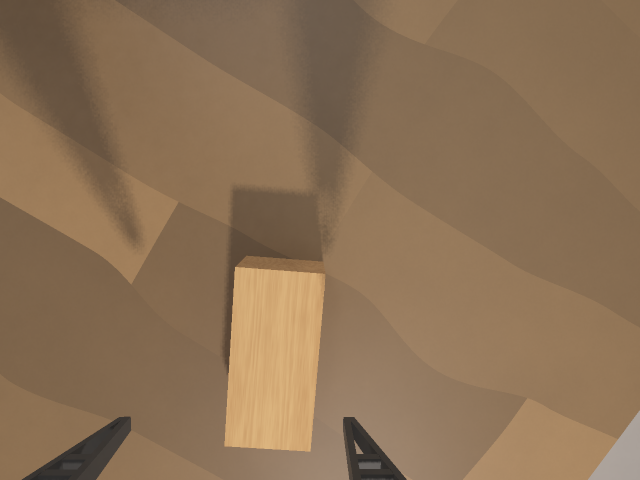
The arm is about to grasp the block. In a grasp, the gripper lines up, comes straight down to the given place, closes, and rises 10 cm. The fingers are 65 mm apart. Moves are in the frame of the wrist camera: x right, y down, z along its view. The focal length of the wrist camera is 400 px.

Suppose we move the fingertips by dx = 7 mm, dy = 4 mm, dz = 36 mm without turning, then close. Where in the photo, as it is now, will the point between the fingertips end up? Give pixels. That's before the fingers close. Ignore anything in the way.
(273, 390)

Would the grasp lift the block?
Yes
